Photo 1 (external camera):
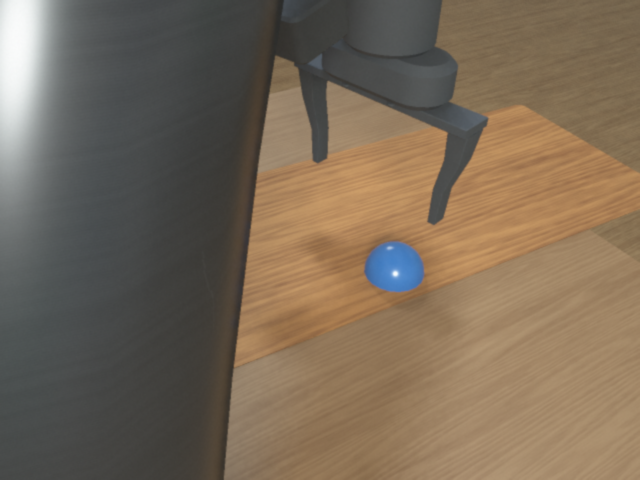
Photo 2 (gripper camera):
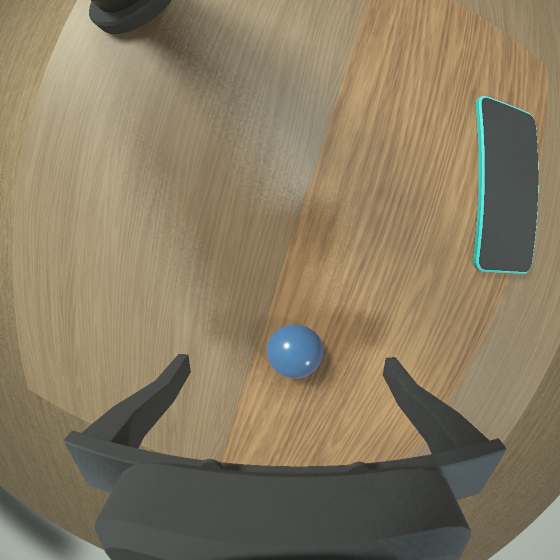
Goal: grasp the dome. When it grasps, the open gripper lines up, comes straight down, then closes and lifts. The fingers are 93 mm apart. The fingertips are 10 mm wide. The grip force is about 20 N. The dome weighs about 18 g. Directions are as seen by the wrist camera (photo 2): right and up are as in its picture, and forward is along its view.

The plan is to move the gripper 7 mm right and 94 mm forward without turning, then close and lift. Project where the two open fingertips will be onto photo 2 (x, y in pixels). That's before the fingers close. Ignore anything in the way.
(234, 330) and (351, 331)

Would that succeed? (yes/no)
no

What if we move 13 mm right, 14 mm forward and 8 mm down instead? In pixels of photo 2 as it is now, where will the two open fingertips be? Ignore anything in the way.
(221, 371) and (396, 371)

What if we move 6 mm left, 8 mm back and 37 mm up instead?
(169, 286) and (380, 289)
